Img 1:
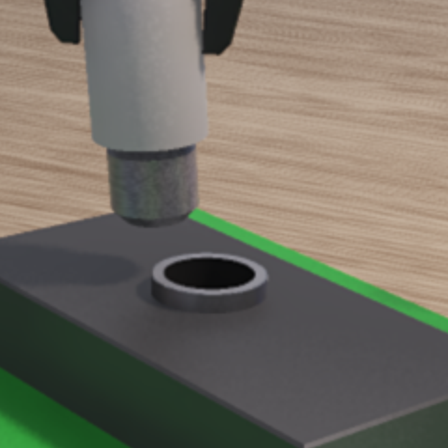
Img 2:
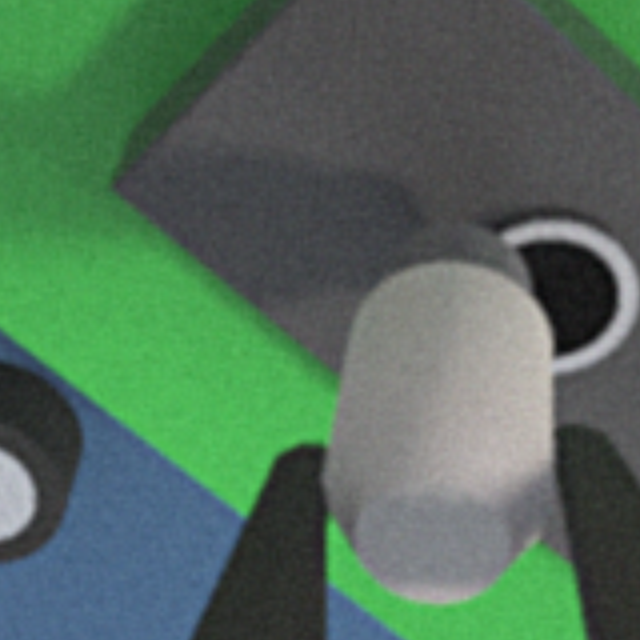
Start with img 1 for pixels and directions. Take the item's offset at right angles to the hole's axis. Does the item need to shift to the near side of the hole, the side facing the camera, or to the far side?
near
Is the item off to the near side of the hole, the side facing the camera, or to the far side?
far
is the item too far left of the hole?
yes
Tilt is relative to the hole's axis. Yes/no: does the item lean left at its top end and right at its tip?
yes
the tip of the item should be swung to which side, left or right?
left
